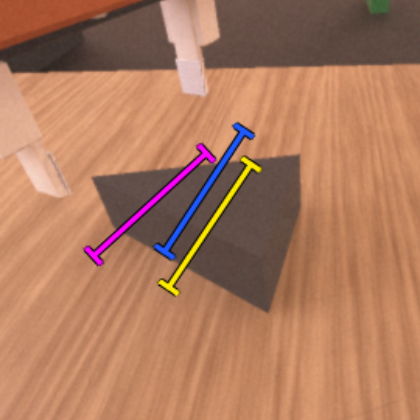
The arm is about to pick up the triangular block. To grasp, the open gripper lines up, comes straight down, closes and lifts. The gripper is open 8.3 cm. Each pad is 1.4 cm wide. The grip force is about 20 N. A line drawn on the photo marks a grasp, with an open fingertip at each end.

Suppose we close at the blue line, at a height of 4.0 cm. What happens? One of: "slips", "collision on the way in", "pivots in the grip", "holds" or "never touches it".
never touches it
